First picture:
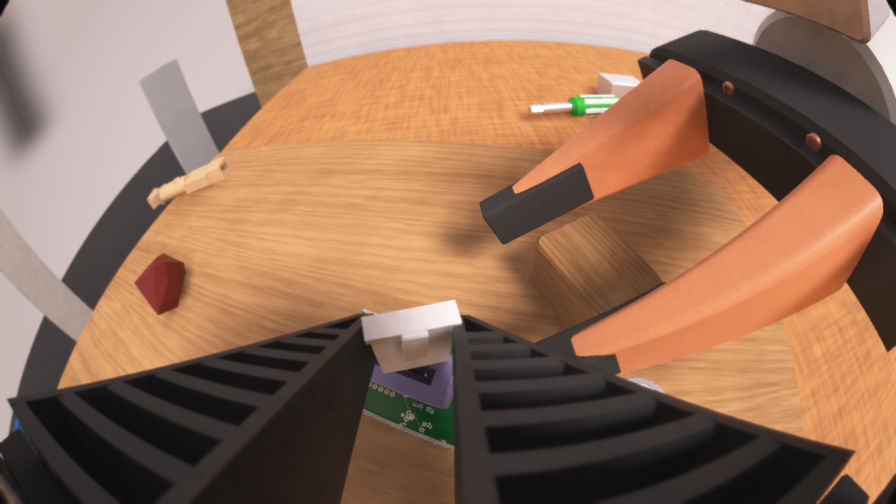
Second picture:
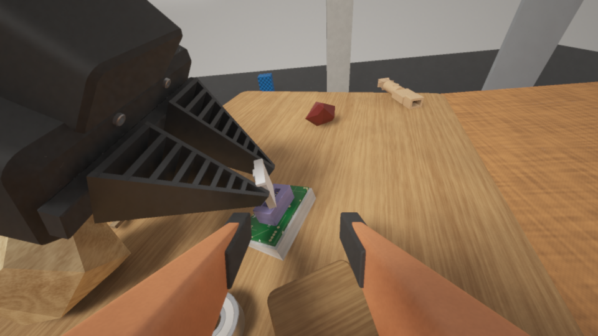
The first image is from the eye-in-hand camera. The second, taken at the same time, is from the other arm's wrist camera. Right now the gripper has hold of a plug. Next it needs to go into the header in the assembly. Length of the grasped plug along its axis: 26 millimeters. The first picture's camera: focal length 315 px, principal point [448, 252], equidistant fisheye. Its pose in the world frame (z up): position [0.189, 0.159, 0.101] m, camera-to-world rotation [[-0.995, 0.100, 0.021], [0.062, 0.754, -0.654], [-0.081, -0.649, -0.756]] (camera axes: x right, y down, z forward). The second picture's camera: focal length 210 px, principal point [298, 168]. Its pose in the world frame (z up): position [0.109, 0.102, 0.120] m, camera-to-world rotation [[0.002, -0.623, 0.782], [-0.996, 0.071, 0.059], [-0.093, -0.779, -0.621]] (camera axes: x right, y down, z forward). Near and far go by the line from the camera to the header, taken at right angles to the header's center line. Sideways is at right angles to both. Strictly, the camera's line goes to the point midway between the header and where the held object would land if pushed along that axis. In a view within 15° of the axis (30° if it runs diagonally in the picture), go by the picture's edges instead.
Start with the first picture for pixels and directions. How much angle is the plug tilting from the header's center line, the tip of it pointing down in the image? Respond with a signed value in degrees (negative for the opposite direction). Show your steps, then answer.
Tip at [413, 359]
20 mm back along its center line: [411, 331]
If it were straight, that would be at [389, 342]
The difference has a component of 11.8 px up in the image
At about 4.72 px/mm, that's 11.8 / 4.72 = 2.5 mm
Its rear end leans asin(2.5 / 20) = 7° that way, so its tip points down in the image
Final answer: +7

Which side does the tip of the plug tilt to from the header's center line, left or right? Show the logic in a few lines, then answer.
Tip at [413, 359]
20 mm back along its center line: [411, 331]
If it were straight, that would be at [389, 342]
The difference has a component of 21.2 px right
At about 4.69 px/mm, that's 21.2 / 4.69 = 4.5 mm
Its rear end leans asin(4.5 / 20) = 13° that way, so its tip points left
Final answer: left

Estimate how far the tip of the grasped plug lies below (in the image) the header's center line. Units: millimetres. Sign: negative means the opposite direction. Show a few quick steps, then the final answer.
Tip at [413, 359], header at [404, 366]
Gap along the axis ≈ 2.8 mm
Pushed straight in, it lands at [416, 361]
Its miss has a component of 5.3 px up in the image
Scale that way ≈ 3.59 px/mm
Offset = 5.3 / 3.59 = 1.5 mm
Final answer: -1.5

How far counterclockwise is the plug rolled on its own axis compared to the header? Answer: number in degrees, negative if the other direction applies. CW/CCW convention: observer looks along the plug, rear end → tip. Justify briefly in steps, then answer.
Across its tip, its midline runs from [382, 365] to [445, 353]
Matched to the header, that would run from [384, 347] to [444, 371]
So it's rolled about 35° counterclockwise
Final answer: +35

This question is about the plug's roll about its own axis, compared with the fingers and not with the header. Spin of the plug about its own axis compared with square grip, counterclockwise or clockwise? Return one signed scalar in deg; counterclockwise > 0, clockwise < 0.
+15

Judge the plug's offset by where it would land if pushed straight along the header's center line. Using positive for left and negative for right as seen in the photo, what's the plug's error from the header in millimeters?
-3.4 mm

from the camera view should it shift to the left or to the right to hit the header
to the left
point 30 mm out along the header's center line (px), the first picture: [358, 340]
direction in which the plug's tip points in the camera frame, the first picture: [-0.08, 0.60, 0.80]
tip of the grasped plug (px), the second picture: [271, 197]
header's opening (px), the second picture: [271, 197]
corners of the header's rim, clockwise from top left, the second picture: [275, 188], [281, 188], [267, 207], [261, 206]
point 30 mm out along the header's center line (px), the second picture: [254, 159]
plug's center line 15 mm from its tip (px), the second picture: [264, 182]
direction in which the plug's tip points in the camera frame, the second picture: [0.17, 0.67, 0.73]
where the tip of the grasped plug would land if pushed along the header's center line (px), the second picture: [272, 200]

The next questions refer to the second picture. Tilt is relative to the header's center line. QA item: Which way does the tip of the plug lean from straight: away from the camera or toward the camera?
The tip leans 15° away from the camera.
